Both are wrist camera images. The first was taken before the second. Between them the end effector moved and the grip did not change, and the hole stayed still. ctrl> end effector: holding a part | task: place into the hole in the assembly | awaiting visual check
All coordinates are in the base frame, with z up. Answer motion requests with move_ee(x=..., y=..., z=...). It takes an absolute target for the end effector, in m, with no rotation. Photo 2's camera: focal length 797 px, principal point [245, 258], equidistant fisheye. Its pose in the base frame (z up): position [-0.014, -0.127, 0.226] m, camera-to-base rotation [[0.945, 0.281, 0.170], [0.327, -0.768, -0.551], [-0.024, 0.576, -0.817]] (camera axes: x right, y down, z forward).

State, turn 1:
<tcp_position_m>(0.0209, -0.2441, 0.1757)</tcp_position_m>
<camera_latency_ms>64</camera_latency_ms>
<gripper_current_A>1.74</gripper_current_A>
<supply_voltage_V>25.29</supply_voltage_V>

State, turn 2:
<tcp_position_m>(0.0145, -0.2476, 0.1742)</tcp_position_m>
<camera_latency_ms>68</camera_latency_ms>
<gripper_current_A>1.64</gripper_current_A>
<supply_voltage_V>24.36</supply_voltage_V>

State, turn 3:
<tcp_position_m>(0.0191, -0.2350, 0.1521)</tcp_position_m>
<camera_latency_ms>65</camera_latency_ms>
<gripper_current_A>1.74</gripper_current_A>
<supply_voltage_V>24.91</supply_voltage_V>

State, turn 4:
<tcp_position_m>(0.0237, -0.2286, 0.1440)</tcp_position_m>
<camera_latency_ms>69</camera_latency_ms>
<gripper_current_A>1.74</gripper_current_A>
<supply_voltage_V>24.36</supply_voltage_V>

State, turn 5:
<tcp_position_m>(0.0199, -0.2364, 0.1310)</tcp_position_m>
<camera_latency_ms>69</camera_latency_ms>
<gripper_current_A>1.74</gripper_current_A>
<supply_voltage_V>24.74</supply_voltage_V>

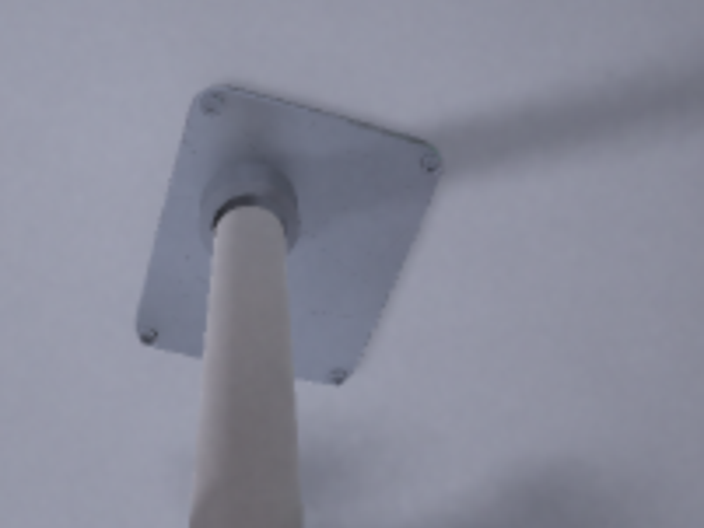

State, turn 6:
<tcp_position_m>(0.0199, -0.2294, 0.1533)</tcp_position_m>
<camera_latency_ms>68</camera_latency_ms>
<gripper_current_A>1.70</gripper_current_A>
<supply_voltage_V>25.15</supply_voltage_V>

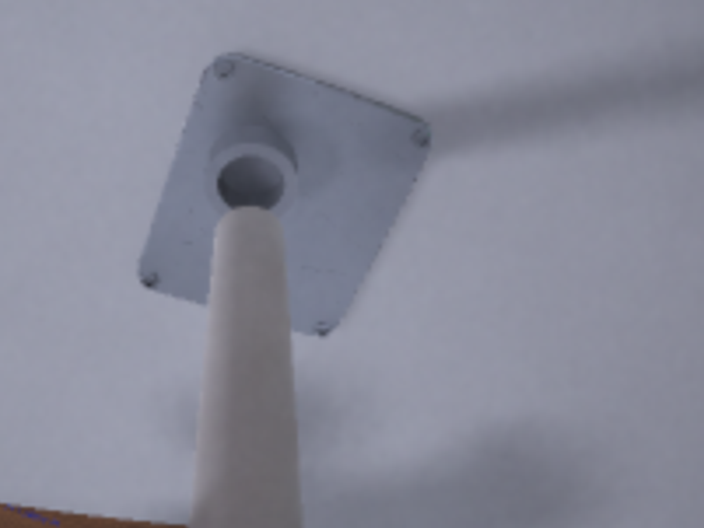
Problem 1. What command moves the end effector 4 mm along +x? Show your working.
Now at (0.0199, -0.2294, 0.1533)
Move by (0.0040, 0.0000, 0.0000)
x: 0.0199 + 0.0040 = 0.0239
y: -0.2294 + 0.0000 = -0.2294
z: 0.1533 + 0.0000 = 0.1533
Final answer: move_ee(x=0.0239, y=-0.2294, z=0.1533)
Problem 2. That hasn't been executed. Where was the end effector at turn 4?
(0.0237, -0.2286, 0.1440)
